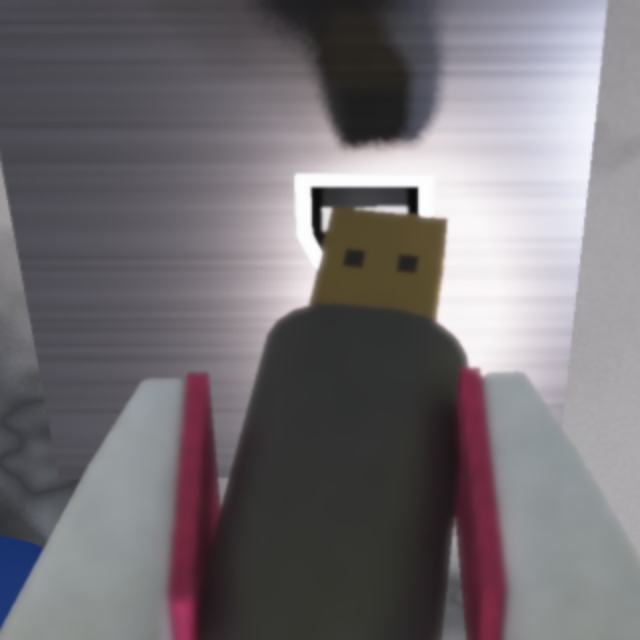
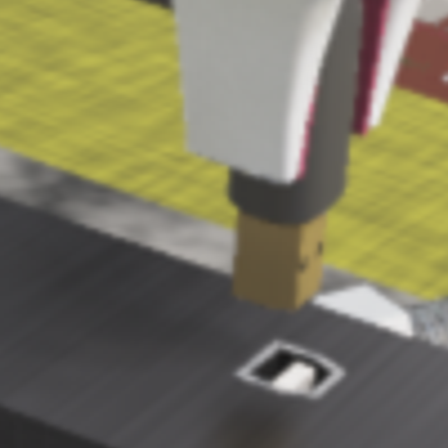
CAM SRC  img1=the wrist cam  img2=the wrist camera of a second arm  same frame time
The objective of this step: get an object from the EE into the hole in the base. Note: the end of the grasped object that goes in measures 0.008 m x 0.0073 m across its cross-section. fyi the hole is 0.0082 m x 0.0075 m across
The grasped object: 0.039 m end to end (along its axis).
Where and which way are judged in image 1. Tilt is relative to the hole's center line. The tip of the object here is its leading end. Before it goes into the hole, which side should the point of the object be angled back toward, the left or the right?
It should be angled back toward the left.
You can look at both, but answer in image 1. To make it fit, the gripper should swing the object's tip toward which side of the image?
Left
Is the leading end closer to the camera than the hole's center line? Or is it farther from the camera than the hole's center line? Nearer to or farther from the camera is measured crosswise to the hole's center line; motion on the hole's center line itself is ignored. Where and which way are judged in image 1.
closer
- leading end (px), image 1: [388, 251]
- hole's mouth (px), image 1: [364, 225]
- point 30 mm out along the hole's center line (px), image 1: [364, 525]
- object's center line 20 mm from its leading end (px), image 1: [350, 455]
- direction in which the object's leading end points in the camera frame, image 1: [0.13, -0.63, 0.77]
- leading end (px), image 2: [278, 290]
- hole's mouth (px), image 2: [293, 371]
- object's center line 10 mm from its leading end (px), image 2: [285, 211]
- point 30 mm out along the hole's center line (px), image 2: [330, 117]
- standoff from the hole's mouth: 0.0081 m
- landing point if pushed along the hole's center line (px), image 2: [269, 355]
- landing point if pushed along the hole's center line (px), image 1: [387, 184]
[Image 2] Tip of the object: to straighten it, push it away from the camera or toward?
Toward
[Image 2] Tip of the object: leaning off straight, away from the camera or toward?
Away
